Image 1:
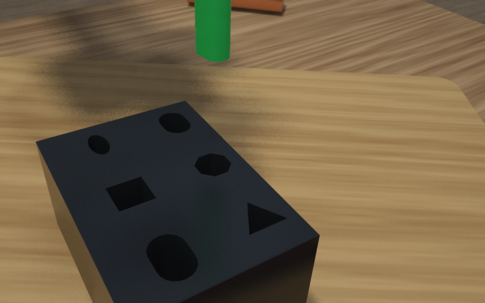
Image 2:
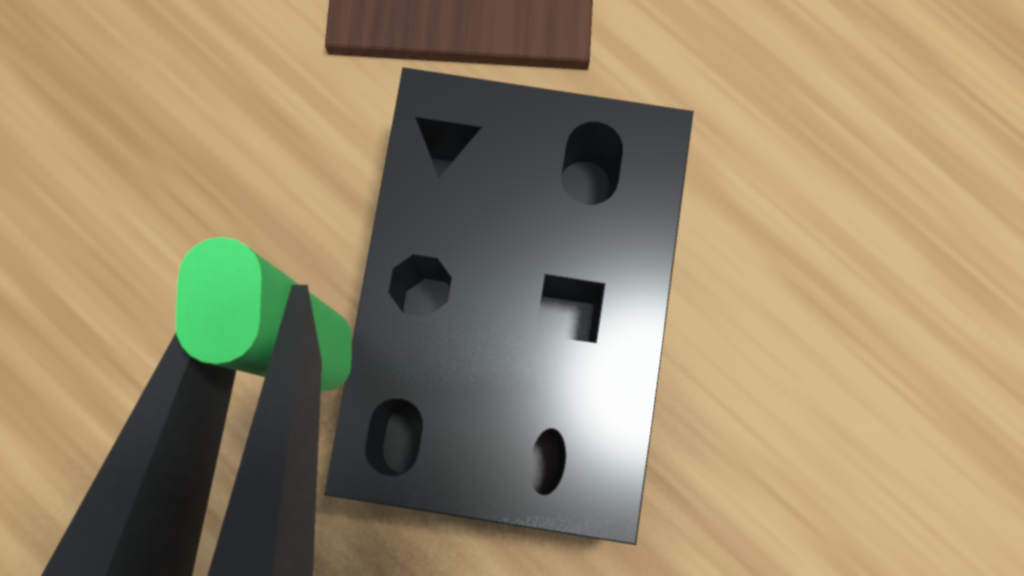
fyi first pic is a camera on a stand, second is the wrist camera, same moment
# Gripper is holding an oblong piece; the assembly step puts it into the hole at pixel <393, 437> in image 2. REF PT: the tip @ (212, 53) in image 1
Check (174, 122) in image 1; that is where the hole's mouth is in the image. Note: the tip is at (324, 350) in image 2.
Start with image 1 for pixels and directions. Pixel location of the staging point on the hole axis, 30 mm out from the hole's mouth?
(171, 62)
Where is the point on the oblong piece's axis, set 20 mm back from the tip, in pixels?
(212, 4)
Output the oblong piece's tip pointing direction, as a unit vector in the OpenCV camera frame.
[-0.03, 0.81, 0.59]
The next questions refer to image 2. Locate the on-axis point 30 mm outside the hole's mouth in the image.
(376, 433)
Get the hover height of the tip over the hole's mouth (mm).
37.3 mm
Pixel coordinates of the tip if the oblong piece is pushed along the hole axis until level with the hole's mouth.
(353, 367)
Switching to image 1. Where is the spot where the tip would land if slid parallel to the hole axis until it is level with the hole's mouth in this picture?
(212, 130)
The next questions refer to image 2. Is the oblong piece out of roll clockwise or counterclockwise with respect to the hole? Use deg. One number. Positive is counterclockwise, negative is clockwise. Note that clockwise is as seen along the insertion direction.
8.9
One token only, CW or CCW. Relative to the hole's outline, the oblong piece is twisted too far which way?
CCW
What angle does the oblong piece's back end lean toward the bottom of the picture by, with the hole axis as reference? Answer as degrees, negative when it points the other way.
1.0
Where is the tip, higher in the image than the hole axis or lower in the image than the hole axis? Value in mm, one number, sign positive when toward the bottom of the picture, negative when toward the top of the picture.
-15.7
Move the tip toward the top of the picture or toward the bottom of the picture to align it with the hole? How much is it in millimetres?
down, 15.7 mm
